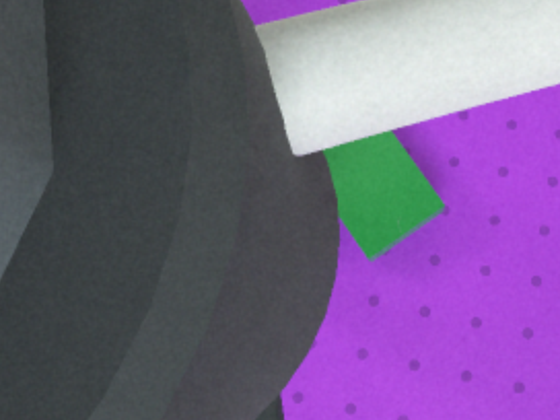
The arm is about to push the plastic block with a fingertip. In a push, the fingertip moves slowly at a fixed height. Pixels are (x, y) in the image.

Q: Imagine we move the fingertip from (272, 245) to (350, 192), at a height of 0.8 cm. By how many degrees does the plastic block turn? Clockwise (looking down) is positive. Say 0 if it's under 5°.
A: 0
